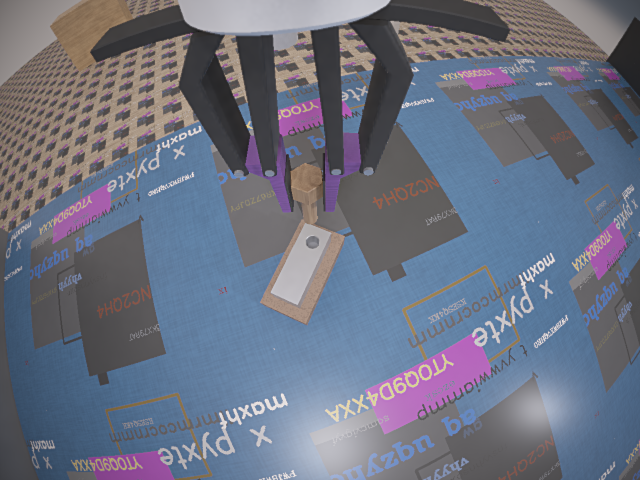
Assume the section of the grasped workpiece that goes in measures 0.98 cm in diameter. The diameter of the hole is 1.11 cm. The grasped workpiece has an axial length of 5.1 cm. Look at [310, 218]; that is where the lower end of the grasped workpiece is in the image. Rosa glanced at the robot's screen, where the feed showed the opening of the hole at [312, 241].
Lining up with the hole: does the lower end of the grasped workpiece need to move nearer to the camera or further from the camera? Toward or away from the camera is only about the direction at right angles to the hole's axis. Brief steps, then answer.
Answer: Leading end at [310, 218], hole at [312, 241]
Gap along the axis ≈ 39.7 mm
Pushed straight in, it lands at [312, 238]
Its miss has a component of 3.2 px further from the camera
Scale that way ≈ 1.12 px/mm
Offset = 3.2 / 1.12 = 2.9 mm
Answer: Nearer
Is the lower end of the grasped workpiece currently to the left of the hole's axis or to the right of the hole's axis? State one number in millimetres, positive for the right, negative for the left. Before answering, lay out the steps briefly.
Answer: Leading end at [310, 218], hole at [312, 241]
Gap along the axis ≈ 39.7 mm
Pushed straight in, it lands at [312, 238]
Its miss has a component of 0.7 px to the right
Scale that way ≈ 1.2 px/mm
Offset = 0.7 / 1.2 = 0.6 mm
Answer: 0.6
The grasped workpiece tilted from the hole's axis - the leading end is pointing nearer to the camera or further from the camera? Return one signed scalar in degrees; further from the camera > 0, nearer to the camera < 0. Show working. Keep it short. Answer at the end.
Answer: If it were straight, the grasped workpiece would be seen about 26° from end-on
It's seen about 27° from end-on
Its rear end leans 27 - 26 = 1° further from the camera, so its leading end points nearer to the camera
Answer: -1
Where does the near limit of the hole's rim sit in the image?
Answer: [313, 248]
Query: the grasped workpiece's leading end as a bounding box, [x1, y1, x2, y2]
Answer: [303, 212, 317, 224]
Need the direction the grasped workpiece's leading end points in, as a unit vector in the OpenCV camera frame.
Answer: [0.02, 0.38, 0.93]
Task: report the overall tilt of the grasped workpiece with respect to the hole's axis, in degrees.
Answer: 1°
